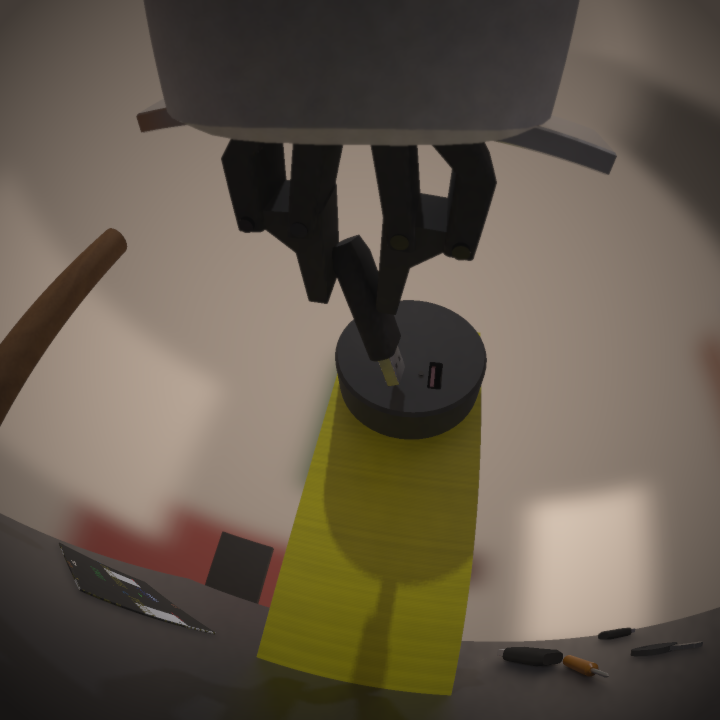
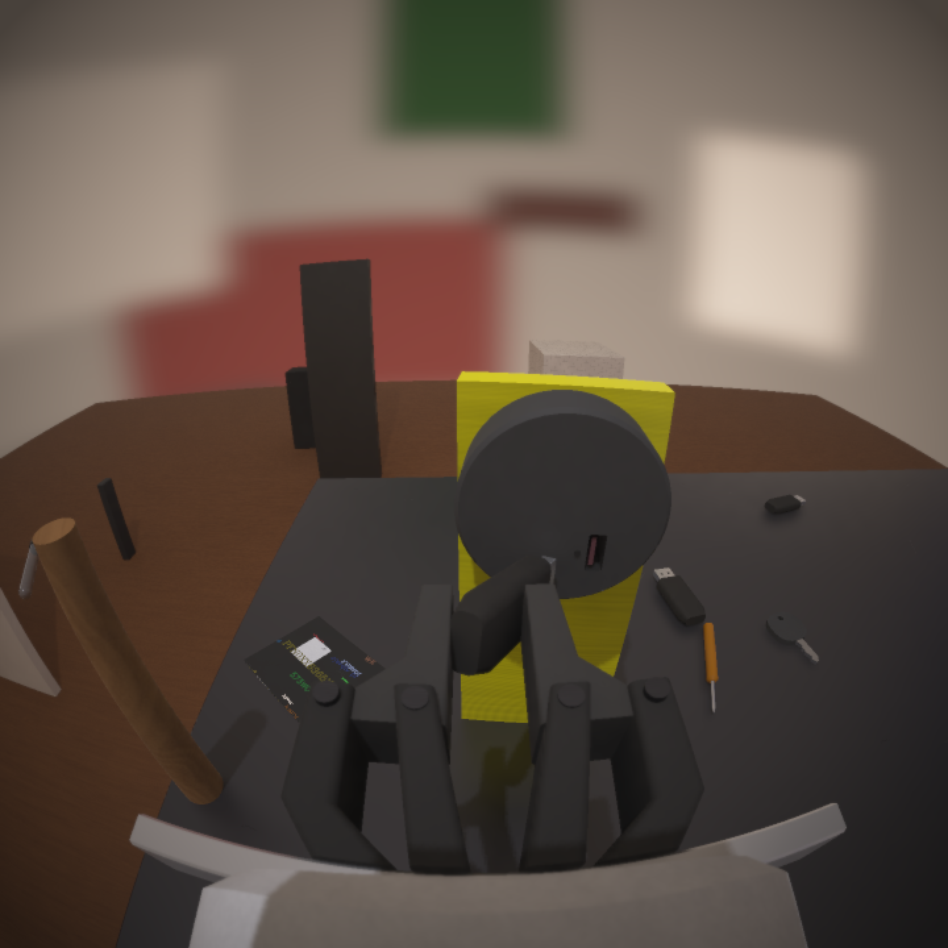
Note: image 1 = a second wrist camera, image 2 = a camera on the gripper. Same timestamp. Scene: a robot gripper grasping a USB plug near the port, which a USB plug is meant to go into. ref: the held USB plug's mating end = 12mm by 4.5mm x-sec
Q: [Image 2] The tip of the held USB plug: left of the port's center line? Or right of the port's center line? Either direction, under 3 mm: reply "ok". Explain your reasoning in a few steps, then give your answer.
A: Tip at [546, 576], port at [595, 553]
Gap along the axis ≈ 4.4 mm
Pushed straight in, it lands at [546, 567]
Its miss has a component of 50.7 px left
Scale that way ≈ 3.4 px/mm
Offset = 50.7 / 3.4 = 14.9 mm
Answer: left

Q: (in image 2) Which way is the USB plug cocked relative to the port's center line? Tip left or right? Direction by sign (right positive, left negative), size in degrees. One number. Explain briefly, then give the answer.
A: Tip at [546, 576]
50 mm back along its center line: [467, 642]
If it were straight, that would be at [551, 720]
The difference has a component of 70.5 px left
At about 4.97 px/mm, that's 70.5 / 4.97 = 14.2 mm
Its rear end leans asin(14.2 / 50) = 16° that way, so its tip points right
Answer: 16

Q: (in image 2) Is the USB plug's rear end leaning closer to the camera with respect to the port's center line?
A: yes

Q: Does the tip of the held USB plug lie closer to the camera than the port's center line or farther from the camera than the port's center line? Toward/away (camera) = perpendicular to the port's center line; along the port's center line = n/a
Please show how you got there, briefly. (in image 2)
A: Image 2: tip at [546, 576], port at [595, 553]
Image 1: tip at [396, 376], port at [435, 375]
Let g be the gap along the axis, d the offset away from image 2's camera, and s the offset to the right in image 2
s ≈ -14.9 mm
In image 2 it looks 3.7 mm out along the axis: 0.58 g + 0.81 d + 0.08 s = 3.7
In image 1 it looks -2.6 mm out along the axis: 0.61 g - 0.76 d + 0.21 s = -2.6
Solving: g = 4.4 mm, d = 2.9 mm
Answer: farther
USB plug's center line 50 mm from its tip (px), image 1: [346, 244]
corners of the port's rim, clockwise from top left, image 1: [429, 361], [443, 363], [441, 389], [426, 388]
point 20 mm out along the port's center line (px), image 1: [440, 339]
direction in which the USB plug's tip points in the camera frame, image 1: [0.35, 0.84, 0.41]
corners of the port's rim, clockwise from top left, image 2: [589, 534], [607, 535], [601, 571], [584, 570]
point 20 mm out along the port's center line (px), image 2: [604, 597]
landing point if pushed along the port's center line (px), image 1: [396, 383]

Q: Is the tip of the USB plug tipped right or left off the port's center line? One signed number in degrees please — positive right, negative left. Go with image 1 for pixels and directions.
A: 21

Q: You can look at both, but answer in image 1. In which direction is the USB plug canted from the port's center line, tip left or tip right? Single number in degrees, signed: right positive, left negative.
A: 21

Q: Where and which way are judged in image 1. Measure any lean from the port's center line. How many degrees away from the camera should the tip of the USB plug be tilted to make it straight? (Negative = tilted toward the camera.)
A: 21°

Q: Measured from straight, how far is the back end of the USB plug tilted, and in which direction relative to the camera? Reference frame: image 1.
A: 21°, away from the camera
